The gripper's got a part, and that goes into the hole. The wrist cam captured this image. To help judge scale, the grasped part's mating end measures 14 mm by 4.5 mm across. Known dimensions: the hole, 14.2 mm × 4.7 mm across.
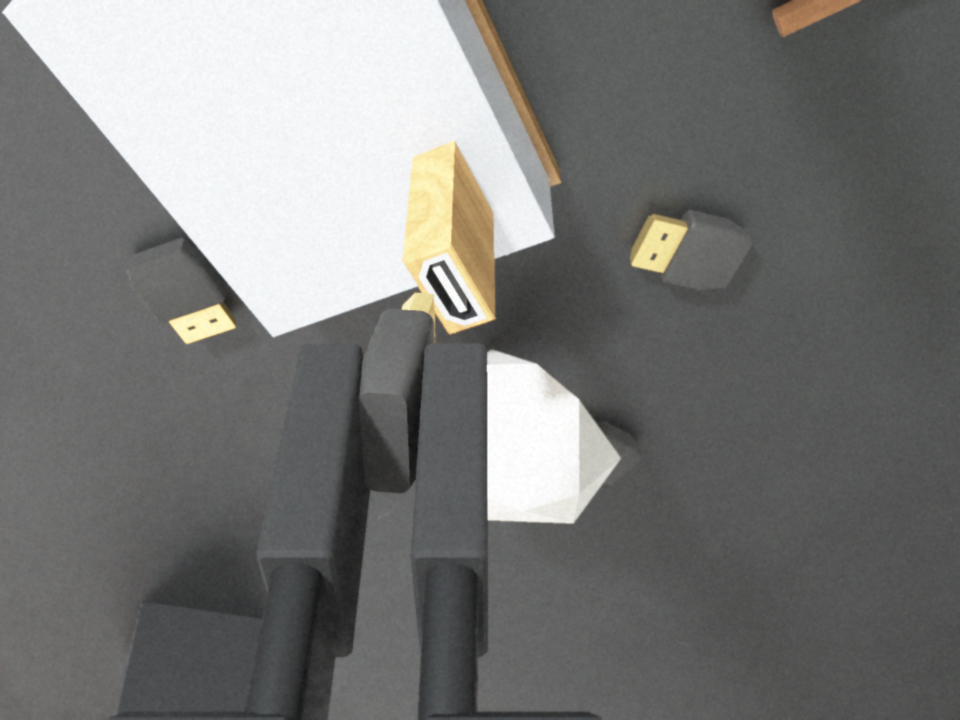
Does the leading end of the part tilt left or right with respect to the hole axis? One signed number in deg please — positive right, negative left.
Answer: 7.0
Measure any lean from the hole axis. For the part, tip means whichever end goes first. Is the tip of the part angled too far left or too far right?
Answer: Too far right
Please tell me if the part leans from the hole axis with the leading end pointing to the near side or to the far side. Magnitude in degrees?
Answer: 12.0 degrees to the far side
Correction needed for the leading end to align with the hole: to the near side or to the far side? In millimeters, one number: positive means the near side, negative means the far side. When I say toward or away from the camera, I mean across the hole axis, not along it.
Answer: -15
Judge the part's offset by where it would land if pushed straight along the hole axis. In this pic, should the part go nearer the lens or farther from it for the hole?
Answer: Farther
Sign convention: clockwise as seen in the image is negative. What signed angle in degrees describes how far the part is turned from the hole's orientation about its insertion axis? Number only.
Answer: -24.1
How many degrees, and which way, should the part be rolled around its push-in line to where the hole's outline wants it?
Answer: 24.1° counterclockwise.
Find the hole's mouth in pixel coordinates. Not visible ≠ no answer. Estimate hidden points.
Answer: x=449, y=292
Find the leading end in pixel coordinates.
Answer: x=420, y=334
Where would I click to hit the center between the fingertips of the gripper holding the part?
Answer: x=398, y=399
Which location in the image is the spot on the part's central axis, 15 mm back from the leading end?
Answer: x=401, y=392
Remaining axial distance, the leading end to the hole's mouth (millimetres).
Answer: 27 mm
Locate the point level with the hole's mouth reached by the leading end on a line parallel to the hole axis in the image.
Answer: x=427, y=224
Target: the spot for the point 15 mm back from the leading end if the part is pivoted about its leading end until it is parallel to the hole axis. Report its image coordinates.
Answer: x=414, y=411
